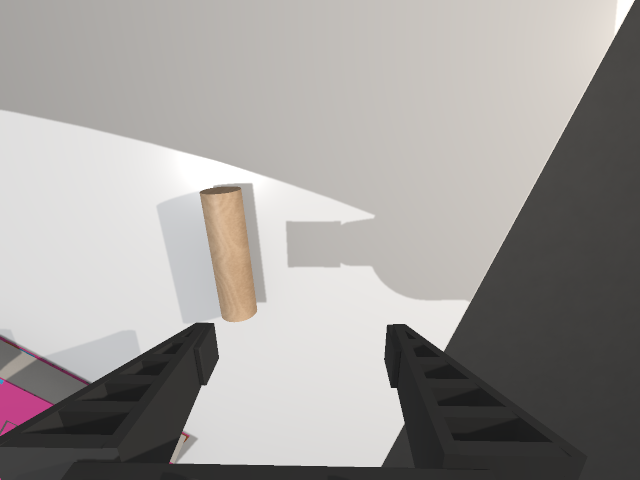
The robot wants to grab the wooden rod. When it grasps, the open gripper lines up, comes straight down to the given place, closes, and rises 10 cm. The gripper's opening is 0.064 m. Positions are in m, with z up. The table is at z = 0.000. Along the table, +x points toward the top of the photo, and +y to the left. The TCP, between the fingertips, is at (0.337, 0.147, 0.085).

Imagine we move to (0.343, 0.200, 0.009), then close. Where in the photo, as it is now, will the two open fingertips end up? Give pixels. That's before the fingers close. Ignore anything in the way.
(170, 249) and (276, 249)

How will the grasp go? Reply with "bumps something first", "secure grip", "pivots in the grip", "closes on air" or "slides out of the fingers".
secure grip

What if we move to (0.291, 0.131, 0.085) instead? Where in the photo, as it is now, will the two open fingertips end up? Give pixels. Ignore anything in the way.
(266, 429) and (415, 431)

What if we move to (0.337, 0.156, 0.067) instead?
(210, 313) and (357, 314)
